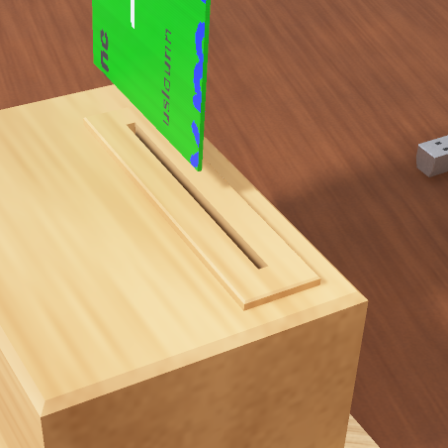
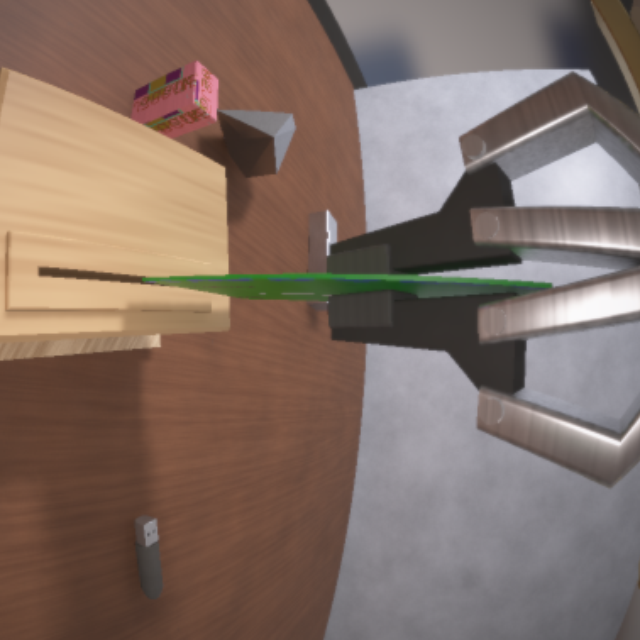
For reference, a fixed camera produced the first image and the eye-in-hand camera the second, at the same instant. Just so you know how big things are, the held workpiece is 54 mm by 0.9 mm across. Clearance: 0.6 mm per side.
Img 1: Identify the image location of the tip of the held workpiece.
[143, 113]
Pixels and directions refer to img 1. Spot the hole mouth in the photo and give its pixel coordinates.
[191, 189]
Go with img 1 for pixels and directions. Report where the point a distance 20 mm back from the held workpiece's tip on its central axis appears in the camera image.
[144, 18]
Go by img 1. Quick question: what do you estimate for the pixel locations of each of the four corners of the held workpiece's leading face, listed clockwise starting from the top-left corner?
[95, 66], [99, 65], [198, 168], [194, 169]
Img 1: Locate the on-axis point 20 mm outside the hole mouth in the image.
[192, 96]
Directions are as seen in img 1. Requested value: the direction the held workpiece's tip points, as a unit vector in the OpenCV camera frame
[-0.08, 0.78, 0.62]
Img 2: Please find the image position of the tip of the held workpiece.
[203, 290]
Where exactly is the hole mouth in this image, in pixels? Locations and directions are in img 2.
[133, 279]
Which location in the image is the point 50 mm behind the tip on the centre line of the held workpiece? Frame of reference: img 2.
[376, 292]
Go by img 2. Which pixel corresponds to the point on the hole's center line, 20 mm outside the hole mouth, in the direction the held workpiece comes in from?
[196, 270]
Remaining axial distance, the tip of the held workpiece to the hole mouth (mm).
3.4 mm
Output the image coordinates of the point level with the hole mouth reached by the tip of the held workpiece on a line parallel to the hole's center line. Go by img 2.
[193, 291]
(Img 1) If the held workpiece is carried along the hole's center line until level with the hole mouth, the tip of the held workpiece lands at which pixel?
[143, 127]
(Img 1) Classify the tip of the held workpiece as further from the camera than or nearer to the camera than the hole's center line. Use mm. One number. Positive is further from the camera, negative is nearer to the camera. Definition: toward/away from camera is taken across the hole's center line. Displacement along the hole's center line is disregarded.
+23.0
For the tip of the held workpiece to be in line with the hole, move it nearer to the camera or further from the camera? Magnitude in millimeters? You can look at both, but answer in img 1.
Nearer, 23.0 mm
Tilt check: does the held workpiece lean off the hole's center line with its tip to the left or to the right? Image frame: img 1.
Left
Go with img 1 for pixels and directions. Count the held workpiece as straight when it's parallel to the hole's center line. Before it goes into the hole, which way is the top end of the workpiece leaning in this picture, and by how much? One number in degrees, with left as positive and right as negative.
-2°
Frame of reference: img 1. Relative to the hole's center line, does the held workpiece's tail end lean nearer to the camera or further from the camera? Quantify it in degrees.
Further, 4°
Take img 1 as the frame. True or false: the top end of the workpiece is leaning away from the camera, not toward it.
True
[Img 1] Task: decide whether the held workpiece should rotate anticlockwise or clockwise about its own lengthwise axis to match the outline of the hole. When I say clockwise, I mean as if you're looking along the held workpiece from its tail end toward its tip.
Anticlockwise
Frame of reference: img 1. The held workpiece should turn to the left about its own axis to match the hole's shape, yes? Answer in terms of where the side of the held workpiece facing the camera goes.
No
